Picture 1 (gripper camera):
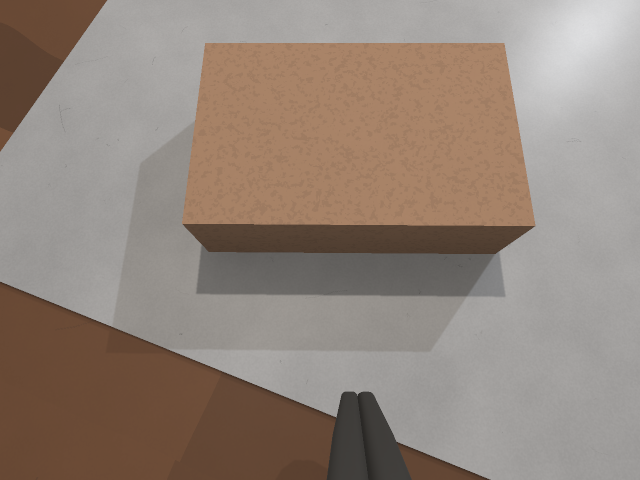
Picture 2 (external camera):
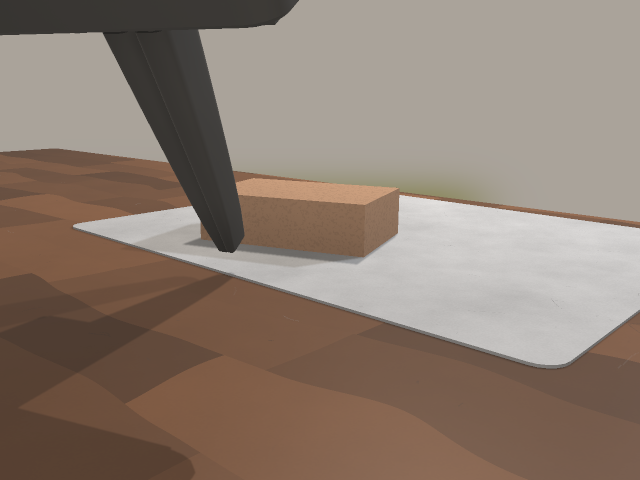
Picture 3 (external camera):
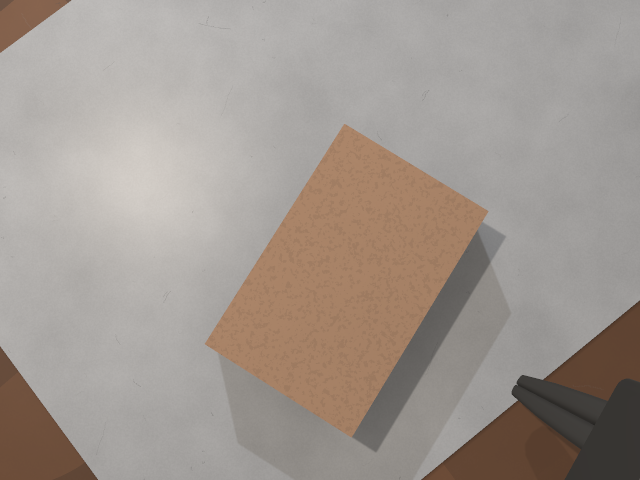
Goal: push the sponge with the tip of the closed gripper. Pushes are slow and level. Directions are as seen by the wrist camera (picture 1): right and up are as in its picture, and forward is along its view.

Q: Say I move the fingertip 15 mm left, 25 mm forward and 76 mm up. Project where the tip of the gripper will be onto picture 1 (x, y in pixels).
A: [310, 173]

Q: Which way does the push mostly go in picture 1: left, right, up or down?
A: up

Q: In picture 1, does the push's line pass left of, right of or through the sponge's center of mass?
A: Left of it

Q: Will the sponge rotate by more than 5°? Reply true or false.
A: true

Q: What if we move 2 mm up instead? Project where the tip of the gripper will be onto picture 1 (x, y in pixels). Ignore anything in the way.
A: [356, 402]
